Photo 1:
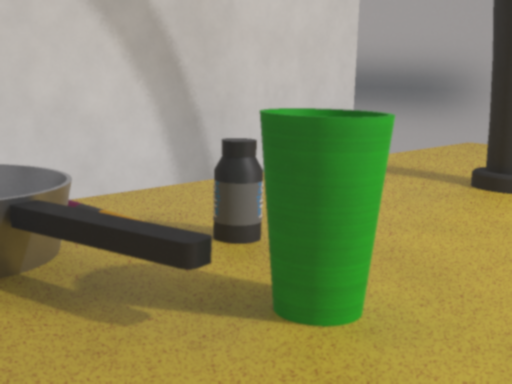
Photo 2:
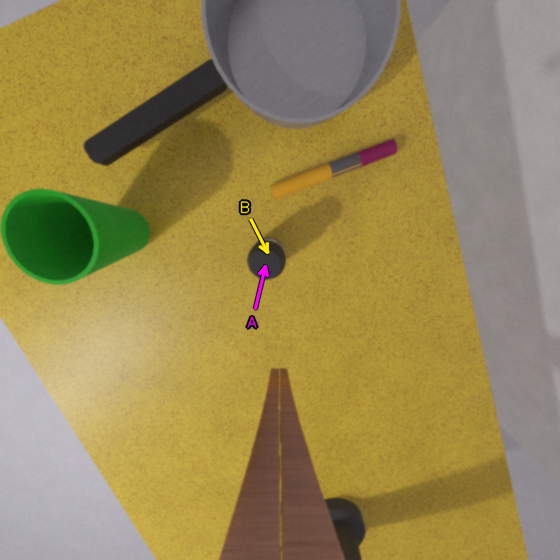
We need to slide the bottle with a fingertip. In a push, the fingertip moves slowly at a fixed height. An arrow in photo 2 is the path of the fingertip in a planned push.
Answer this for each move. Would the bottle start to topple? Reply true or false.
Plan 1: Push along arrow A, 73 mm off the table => true
